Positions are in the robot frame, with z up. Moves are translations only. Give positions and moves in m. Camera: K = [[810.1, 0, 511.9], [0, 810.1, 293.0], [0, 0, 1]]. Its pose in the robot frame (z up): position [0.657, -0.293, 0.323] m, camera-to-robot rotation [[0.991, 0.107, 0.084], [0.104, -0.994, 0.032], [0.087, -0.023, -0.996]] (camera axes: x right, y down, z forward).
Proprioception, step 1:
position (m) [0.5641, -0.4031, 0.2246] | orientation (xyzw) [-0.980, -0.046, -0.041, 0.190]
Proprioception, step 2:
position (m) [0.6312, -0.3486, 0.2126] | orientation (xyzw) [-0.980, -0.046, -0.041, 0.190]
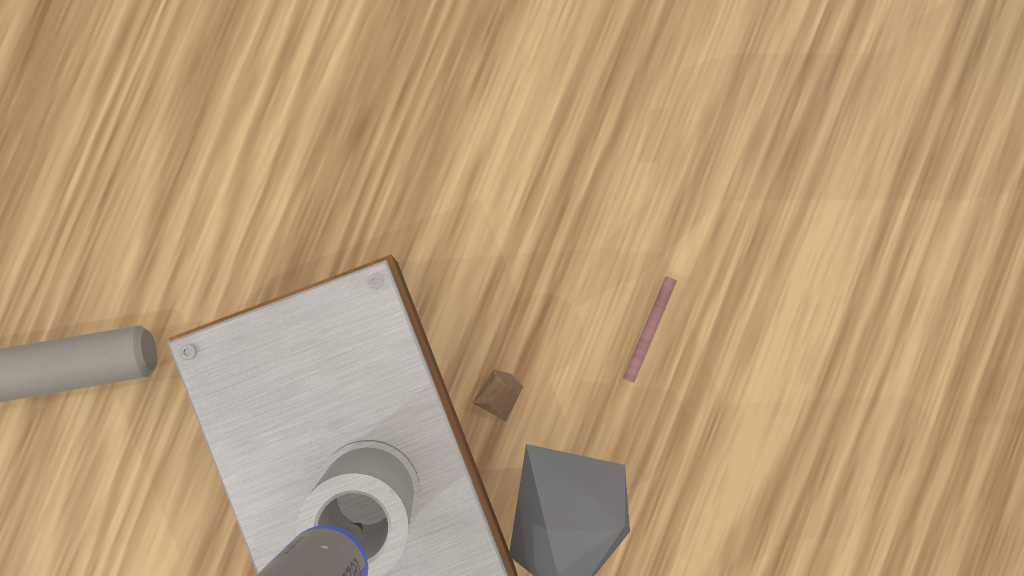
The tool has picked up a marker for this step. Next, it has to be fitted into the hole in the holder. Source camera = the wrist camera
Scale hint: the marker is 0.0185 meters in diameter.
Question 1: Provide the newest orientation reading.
[-0.980, -0.046, -0.041, 0.190]

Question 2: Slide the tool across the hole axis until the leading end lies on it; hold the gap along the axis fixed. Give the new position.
[0.6288, -0.3528, 0.2126]
